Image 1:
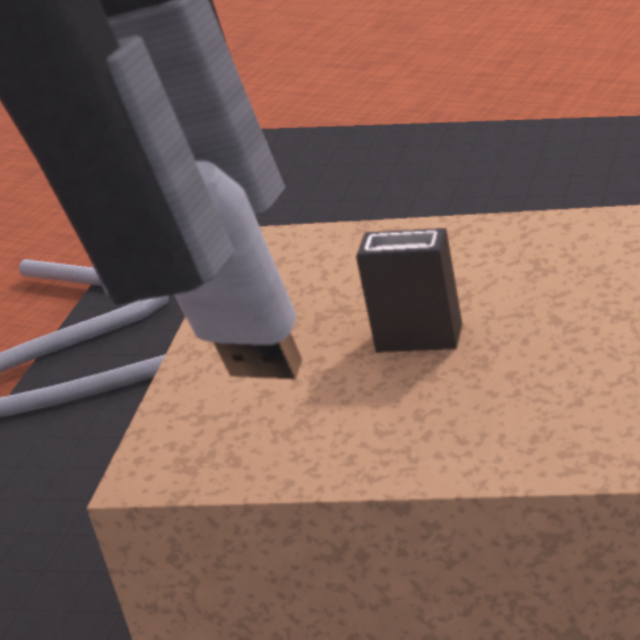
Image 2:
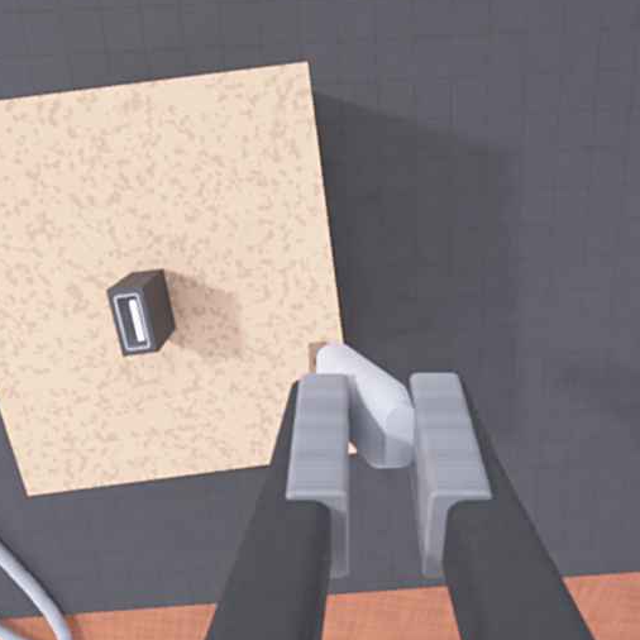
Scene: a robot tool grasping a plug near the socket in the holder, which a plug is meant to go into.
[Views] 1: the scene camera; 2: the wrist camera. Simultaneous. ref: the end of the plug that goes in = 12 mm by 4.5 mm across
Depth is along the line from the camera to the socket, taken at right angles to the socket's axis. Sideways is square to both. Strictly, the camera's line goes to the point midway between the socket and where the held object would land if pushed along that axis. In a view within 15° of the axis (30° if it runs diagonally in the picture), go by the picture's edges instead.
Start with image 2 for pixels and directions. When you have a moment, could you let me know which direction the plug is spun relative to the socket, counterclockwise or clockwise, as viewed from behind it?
Clockwise

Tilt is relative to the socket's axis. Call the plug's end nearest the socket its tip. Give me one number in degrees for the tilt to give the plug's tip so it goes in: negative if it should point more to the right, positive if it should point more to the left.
-15°

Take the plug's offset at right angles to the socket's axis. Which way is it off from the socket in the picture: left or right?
Right

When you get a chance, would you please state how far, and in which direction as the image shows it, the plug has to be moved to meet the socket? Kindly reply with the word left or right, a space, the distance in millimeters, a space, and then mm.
left 44 mm

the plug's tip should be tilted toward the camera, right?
yes

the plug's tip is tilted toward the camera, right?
no
